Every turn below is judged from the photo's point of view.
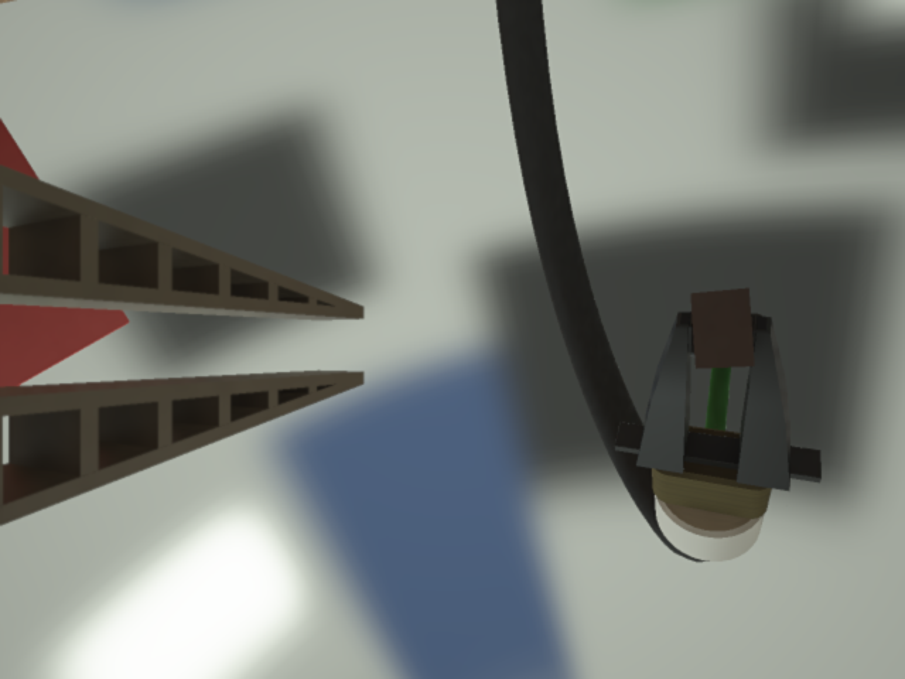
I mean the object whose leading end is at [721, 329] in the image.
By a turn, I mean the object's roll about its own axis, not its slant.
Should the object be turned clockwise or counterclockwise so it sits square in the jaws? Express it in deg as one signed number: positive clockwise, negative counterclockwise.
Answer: 9
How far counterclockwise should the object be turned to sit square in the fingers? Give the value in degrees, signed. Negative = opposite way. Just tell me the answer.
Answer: -9
